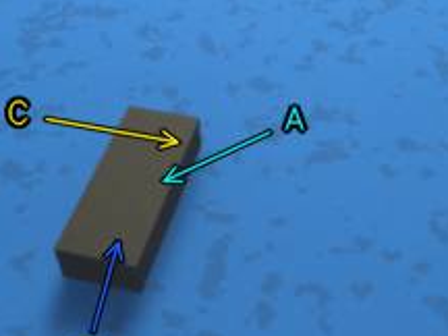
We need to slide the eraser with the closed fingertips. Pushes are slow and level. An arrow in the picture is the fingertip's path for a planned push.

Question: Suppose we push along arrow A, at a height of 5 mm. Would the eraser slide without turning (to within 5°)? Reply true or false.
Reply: false
